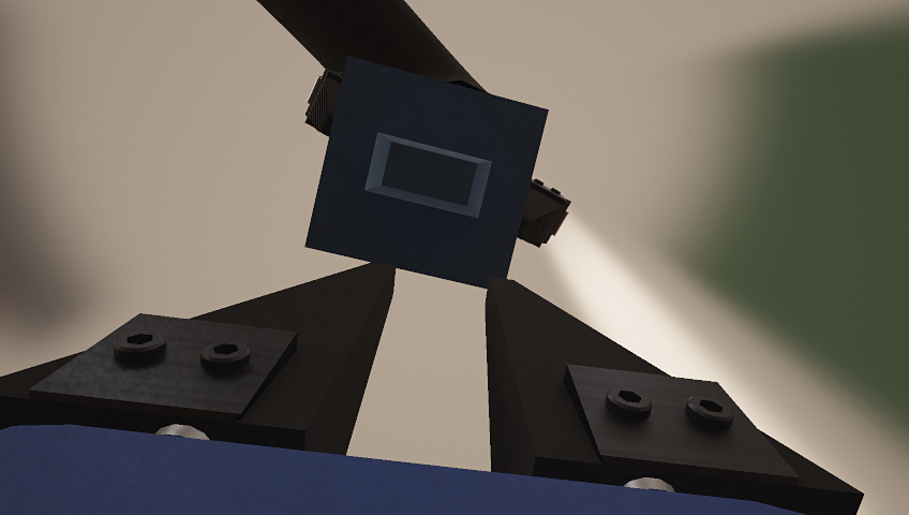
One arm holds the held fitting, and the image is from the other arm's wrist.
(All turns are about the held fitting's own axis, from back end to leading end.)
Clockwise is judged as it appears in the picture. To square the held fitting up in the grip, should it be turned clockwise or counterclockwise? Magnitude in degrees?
14° clockwise
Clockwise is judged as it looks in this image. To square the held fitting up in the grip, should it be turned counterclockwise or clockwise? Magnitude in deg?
14° clockwise
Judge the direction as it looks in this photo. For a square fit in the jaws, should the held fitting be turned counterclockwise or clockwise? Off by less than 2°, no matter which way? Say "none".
clockwise
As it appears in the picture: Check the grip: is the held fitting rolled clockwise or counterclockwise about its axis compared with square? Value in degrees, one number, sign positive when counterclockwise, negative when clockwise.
14
